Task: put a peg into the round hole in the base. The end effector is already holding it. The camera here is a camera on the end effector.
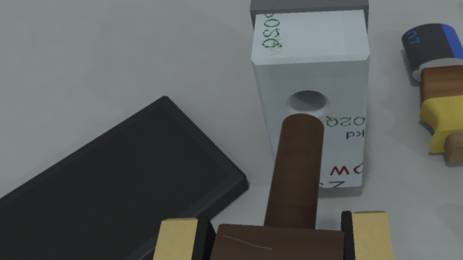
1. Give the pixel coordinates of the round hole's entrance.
(307, 105)
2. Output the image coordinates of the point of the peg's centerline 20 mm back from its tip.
(292, 202)
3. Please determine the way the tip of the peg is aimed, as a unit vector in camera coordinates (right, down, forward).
[0.07, -0.68, 0.73]
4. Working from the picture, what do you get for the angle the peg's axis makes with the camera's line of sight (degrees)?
50
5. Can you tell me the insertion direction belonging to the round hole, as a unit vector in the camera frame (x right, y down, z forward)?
[-0.04, -0.73, 0.68]
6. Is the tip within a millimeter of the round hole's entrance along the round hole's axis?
No
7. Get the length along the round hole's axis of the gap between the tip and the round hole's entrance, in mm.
19
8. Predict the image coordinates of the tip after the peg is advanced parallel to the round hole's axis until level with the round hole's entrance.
(303, 70)
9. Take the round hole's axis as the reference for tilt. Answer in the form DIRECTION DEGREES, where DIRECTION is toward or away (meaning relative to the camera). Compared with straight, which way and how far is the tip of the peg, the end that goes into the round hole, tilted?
away 4
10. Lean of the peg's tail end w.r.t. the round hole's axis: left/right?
Left
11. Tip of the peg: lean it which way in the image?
Left
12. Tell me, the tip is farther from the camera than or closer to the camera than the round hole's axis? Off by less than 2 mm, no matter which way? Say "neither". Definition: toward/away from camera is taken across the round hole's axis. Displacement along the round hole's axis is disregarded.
Closer
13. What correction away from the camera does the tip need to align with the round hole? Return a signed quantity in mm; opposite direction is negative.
15
